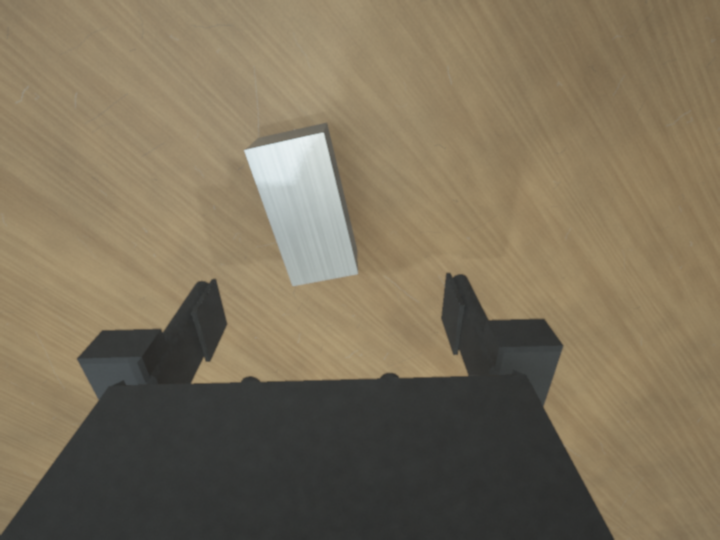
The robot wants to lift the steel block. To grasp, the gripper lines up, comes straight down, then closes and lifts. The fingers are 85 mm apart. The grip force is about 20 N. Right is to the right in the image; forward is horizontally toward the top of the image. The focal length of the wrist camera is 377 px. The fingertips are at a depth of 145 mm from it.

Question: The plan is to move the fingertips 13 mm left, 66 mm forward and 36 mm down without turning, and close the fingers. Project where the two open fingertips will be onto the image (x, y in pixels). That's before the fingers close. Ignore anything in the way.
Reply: (184, 104) and (409, 99)

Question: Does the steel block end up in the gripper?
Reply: No

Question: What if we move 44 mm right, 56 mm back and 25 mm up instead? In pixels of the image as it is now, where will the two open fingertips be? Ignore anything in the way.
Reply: (339, 450) and (548, 444)

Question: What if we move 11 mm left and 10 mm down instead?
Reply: (201, 288) and (410, 283)

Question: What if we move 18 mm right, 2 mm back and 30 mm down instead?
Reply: (283, 267) and (469, 262)

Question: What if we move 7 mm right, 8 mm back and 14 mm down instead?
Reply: (252, 296) and (450, 291)

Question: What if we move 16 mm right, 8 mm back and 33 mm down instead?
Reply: (281, 274) and (461, 270)

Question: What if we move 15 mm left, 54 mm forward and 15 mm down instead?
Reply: (163, 149) and (409, 143)

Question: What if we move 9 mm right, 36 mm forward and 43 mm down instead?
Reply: (258, 177) and (452, 172)

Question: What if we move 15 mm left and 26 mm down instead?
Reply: (207, 268) and (398, 263)
